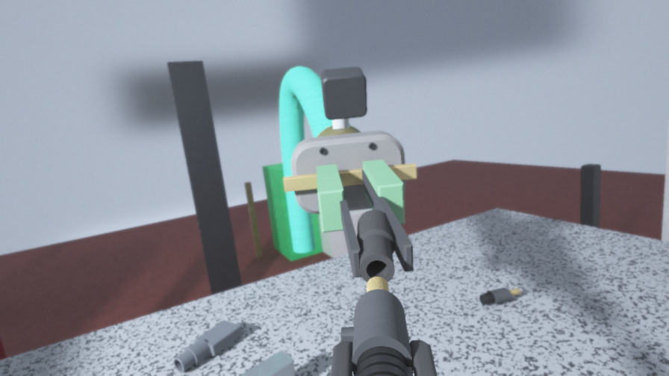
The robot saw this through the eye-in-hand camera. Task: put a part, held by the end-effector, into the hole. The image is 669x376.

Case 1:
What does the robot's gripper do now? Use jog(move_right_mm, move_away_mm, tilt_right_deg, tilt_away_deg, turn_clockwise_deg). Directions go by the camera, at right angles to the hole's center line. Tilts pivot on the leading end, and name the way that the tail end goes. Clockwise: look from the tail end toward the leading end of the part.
jog(0.2, 0.1, 0, 0, 0)
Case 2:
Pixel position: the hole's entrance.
(377, 270)
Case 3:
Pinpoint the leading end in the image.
(377, 285)
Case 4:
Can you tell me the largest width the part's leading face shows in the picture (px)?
22
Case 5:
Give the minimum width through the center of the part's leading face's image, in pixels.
19
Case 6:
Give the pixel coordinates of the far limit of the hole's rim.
(377, 279)
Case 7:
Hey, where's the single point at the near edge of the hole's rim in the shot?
(376, 260)
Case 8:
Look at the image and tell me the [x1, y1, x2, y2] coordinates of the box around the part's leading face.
[366, 276, 388, 294]
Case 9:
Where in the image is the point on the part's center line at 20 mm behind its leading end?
(379, 324)
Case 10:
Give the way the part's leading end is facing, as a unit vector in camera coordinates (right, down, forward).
[0.09, -0.29, 0.95]
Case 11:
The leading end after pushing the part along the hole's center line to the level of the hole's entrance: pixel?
(376, 269)
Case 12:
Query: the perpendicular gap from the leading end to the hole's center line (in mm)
0.2
